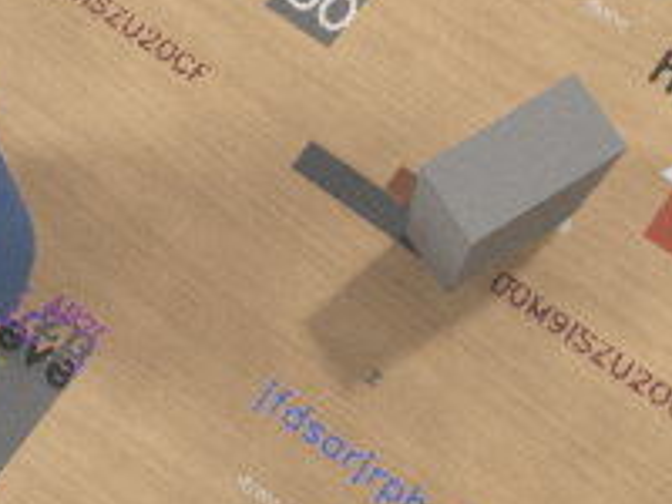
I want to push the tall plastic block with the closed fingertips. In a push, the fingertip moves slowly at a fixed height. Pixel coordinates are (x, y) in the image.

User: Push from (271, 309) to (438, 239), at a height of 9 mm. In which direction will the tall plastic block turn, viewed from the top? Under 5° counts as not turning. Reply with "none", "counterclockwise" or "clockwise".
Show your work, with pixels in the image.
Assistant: In the image, it goes mostly right.
The center of mass is at (504, 194). Projected to the push's height, it's at (492, 216).
The push's line passes through the center of mass.
Pushing right, through the center of mass, slides it with almost no turn.
Answer: none
